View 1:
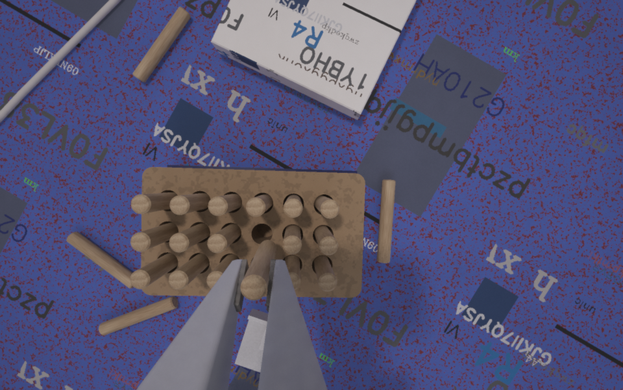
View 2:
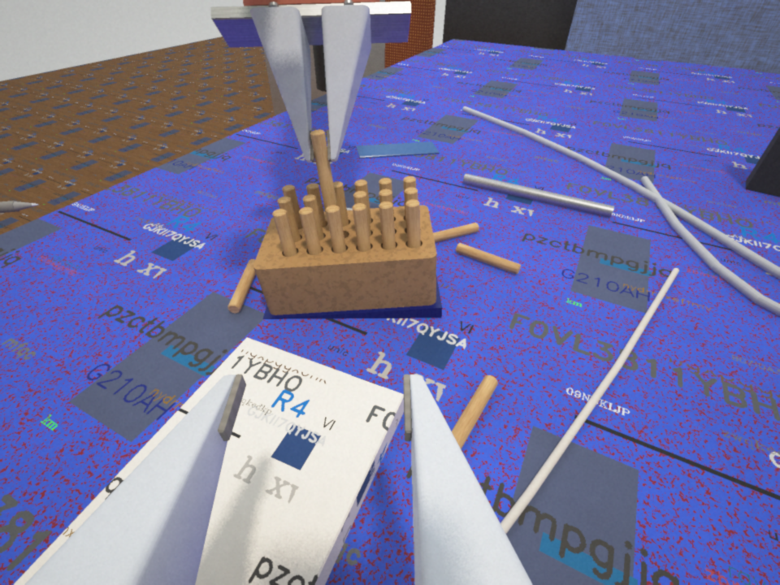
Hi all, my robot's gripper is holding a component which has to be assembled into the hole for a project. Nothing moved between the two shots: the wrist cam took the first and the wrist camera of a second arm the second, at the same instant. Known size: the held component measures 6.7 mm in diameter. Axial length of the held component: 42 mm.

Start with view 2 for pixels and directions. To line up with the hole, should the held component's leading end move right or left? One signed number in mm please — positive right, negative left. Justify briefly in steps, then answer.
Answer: Tip at (331, 213), hole at (341, 234)
Gap along the axis ≈ 11.6 mm
Pushed straight in, it lands at (335, 231)
Its miss has a component of 5.4 px left
Scale that way ≈ 1.84 px/mm
Offset = 5.4 / 1.84 = 2.9 mm
So: 2.9
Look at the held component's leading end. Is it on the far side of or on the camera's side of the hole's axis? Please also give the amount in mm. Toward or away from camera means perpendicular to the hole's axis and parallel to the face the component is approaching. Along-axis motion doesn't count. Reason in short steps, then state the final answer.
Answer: Tip at (331, 213), hole at (341, 234)
Gap along the axis ≈ 11.6 mm
Pushed straight in, it lands at (335, 231)
Its miss has a component of 4.1 px away from the camera
Scale that way ≈ 0.97 px/mm
Offset = 4.1 / 0.97 = 4.2 mm
So: far side, 4.2 mm
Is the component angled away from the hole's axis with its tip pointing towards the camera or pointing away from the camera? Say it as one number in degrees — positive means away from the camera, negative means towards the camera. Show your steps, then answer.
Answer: Tip at (331, 213)
30 mm back along its center line: (321, 157)
If it were straight, that would be at (321, 158)
The difference has a component of 0.9 px away from the camera
At about 0.81 px/mm, that's 0.9 / 0.81 = 1.1 mm
Its back end leans asin(1.1 / 30) = 2° that way, so its tip points towards the camera
So: -2
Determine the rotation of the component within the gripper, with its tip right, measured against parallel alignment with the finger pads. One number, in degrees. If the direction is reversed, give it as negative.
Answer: 3
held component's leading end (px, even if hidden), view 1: (267, 248)
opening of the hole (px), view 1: (261, 233)
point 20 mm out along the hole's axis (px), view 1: (255, 242)
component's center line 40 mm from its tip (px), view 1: (254, 285)
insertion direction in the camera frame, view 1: [-0.05, -0.03, 1.00]
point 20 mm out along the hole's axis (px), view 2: (335, 201)
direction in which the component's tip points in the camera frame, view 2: [0.07, 0.78, 0.62]
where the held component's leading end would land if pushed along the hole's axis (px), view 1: (270, 242)
